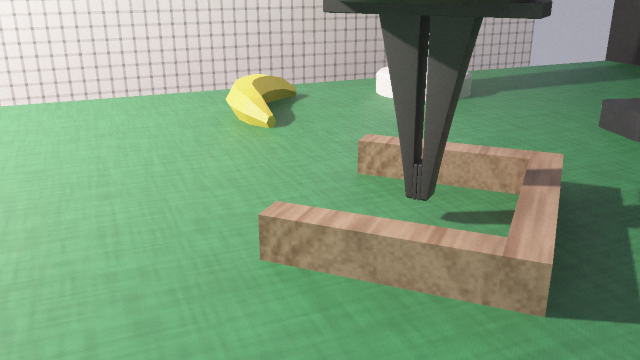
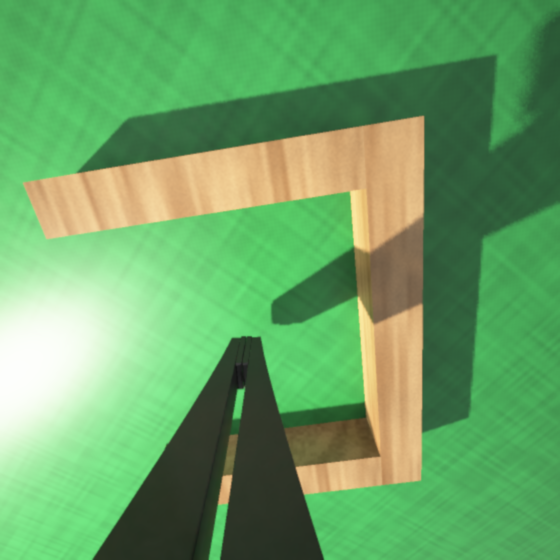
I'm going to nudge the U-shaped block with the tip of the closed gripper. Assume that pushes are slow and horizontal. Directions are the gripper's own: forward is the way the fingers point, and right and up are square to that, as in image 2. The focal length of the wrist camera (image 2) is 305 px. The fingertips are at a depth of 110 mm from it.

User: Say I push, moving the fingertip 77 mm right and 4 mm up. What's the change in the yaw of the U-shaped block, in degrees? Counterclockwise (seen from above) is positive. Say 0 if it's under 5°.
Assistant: 0

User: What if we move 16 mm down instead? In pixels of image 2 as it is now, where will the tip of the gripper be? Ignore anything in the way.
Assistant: [250, 384]

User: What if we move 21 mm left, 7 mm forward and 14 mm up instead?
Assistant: [187, 306]
